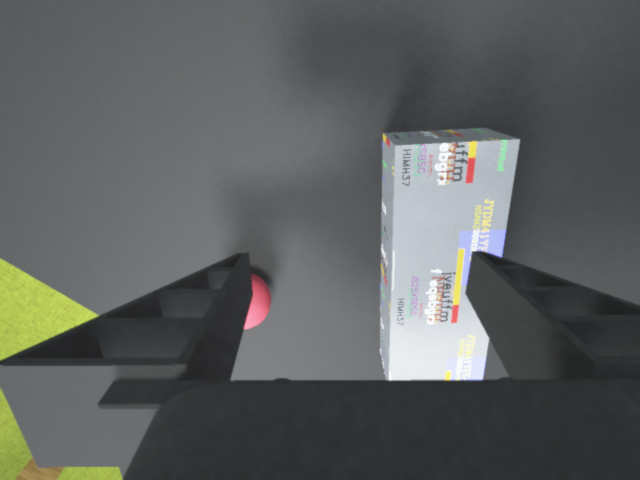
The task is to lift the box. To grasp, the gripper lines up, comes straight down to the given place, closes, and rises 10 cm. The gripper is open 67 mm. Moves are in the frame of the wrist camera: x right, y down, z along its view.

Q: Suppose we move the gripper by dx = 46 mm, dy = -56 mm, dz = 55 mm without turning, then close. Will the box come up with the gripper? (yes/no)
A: yes
